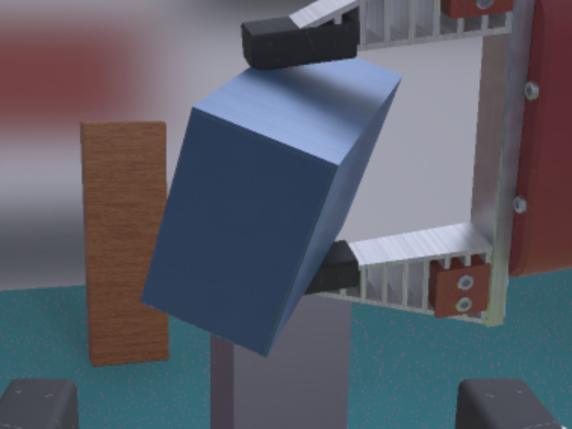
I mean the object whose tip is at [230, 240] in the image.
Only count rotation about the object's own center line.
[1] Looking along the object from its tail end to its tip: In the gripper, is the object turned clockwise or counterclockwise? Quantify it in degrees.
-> 19° counterclockwise

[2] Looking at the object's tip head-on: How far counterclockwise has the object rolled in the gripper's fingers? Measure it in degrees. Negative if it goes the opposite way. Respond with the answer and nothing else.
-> -19
